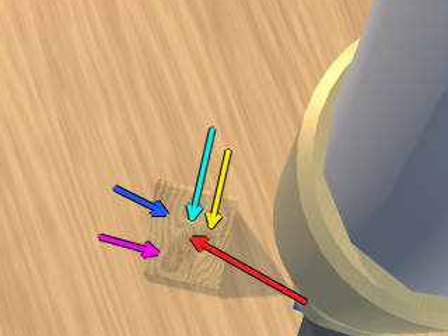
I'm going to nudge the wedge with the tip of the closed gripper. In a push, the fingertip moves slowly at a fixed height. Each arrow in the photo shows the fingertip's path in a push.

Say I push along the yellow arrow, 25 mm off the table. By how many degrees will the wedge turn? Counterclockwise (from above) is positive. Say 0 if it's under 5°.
-32
